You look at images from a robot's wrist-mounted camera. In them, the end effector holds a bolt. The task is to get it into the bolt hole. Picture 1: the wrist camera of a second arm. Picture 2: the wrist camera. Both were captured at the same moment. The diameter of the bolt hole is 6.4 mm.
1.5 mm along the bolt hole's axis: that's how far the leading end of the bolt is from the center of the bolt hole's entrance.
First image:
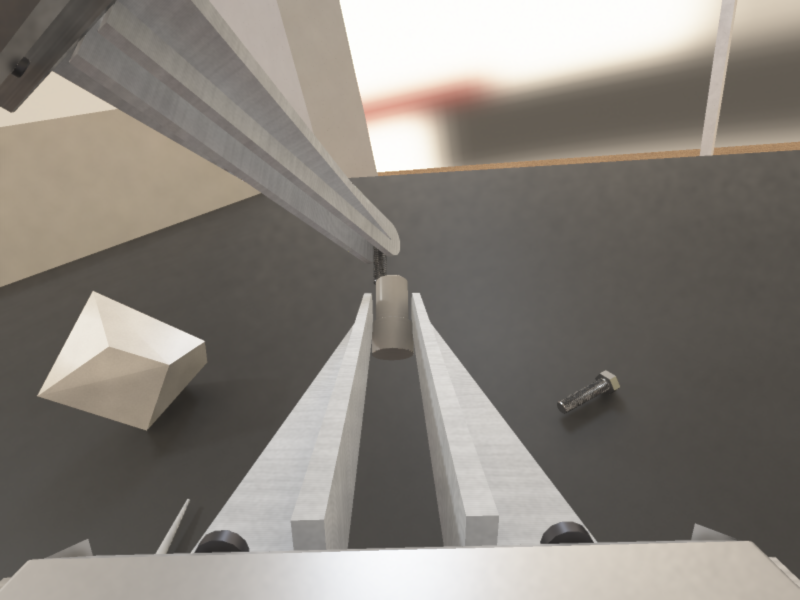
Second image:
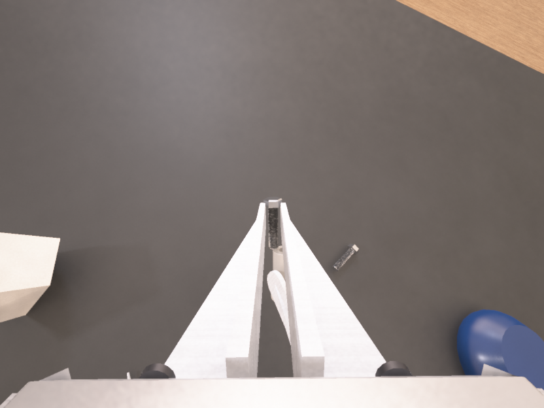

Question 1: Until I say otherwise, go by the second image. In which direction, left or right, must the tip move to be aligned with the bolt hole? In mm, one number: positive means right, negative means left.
6.2
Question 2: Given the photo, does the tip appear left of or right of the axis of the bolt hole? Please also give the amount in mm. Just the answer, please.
Left, 6.2 mm
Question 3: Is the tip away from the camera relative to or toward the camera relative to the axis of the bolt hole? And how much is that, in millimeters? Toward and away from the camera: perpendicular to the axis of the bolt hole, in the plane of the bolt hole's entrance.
Away, 0.4 mm
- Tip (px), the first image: (380, 282)
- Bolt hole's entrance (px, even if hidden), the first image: (391, 281)
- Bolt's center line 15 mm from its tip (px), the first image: (380, 253)
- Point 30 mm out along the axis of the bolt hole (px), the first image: (390, 223)
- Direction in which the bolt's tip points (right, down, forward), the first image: [0.02, 0.91, -0.41]
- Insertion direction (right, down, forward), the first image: [0.02, 0.91, -0.41]
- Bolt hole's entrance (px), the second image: (283, 249)
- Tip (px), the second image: (273, 247)
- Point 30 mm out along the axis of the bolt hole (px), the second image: (283, 201)
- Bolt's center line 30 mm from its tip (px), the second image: (272, 198)
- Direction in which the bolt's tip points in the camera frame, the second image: [0.01, 0.97, 0.26]
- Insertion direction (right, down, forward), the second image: [0.01, 0.97, 0.26]
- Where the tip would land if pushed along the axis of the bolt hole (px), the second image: (273, 249)
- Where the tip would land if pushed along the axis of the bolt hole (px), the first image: (380, 285)
